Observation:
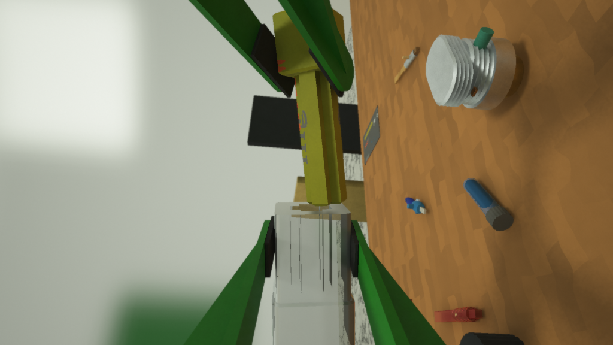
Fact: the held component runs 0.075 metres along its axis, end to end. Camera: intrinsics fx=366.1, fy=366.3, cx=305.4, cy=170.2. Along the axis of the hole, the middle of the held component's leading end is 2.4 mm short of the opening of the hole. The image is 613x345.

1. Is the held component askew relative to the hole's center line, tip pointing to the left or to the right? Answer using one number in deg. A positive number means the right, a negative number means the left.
5.3
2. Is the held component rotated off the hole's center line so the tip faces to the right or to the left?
right
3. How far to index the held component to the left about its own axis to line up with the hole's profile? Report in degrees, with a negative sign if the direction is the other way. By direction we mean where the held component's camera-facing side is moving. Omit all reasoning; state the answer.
-29.4
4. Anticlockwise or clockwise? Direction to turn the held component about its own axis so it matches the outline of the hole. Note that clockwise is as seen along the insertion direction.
anticlockwise
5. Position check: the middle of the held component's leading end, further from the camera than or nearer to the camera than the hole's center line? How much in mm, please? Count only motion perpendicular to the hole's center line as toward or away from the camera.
Can't tell exactly from this view: somewhere between 10 mm nearer and 0 mm. I'd look again from closer, or from another side.
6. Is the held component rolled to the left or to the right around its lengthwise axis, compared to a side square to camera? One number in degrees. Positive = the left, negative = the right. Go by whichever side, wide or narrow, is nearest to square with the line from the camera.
23.4
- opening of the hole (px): (310, 207)
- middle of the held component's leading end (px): (327, 202)
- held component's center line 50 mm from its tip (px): (315, 78)
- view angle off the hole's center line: 79.9 degrees
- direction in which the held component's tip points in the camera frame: [0.10, 0.99, 0.09]
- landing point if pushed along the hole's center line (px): (327, 208)
